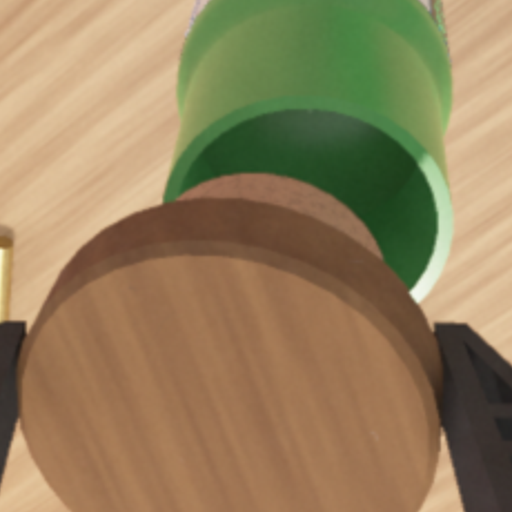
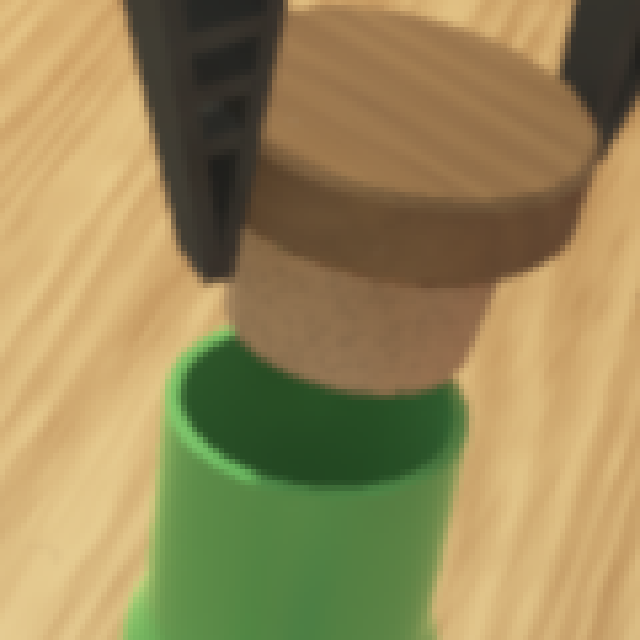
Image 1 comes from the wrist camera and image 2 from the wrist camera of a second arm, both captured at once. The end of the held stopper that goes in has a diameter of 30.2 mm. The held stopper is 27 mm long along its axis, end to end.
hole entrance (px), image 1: (305, 226)
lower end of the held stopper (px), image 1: (264, 282)
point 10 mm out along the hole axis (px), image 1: (302, 273)
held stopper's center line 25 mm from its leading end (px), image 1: (223, 421)
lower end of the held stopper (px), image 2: (347, 320)
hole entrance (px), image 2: (317, 403)
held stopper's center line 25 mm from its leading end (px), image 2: (401, 112)
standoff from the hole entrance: 7.9 mm
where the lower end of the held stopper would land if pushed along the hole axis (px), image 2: (338, 380)
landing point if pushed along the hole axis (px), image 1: (268, 245)
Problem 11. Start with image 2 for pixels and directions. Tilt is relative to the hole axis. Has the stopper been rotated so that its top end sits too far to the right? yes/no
yes
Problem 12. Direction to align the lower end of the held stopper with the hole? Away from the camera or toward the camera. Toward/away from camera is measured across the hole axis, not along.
toward
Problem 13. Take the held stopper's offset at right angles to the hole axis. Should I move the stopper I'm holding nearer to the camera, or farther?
I should move it nearer.
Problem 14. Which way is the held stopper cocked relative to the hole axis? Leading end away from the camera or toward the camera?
toward
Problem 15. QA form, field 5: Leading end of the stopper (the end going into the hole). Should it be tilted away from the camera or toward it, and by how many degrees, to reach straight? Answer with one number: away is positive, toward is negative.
3°
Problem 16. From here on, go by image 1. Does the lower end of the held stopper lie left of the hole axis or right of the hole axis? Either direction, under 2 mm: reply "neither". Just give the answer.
left
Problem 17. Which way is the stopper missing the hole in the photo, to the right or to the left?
It's missing it to the left.
